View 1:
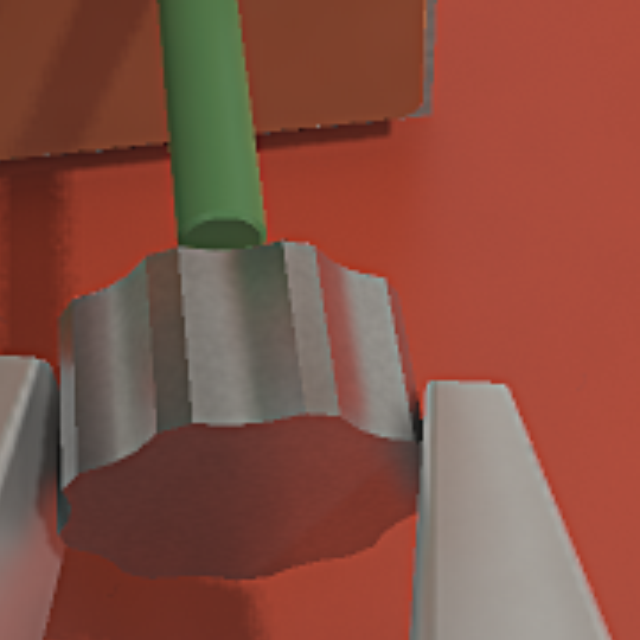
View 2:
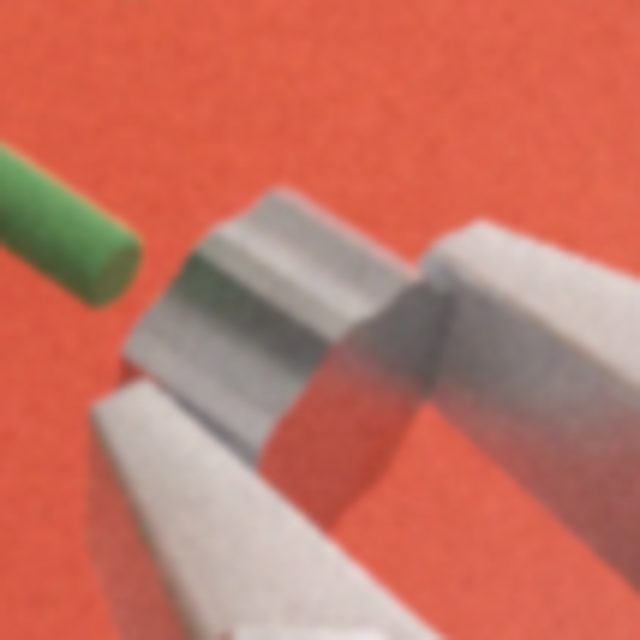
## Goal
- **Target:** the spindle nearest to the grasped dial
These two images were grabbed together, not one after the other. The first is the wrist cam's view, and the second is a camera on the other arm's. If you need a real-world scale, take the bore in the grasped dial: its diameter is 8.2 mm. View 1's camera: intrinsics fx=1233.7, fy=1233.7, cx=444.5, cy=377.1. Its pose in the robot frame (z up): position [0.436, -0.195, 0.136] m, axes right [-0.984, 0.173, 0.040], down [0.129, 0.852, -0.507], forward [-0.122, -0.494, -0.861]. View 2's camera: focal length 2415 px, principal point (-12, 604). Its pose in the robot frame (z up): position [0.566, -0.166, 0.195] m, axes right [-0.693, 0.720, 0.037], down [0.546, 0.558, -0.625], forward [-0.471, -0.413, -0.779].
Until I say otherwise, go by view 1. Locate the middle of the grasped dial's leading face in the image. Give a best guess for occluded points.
(234, 344)
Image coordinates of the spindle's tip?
(222, 242)
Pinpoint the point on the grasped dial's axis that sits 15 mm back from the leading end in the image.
(251, 504)
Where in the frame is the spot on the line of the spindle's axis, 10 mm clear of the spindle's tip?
(232, 336)
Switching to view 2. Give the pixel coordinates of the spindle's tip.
(118, 275)
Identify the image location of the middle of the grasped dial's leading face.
(210, 337)
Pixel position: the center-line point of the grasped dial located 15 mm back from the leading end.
(345, 429)
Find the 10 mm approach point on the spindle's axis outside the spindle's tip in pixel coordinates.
(203, 333)
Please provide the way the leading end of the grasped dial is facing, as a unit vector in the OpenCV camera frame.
[-0.72, -0.56, 0.41]
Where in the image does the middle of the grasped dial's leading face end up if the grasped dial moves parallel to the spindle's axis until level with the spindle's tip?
(118, 276)
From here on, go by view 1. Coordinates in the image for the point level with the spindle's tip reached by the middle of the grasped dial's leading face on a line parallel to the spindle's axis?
(223, 243)
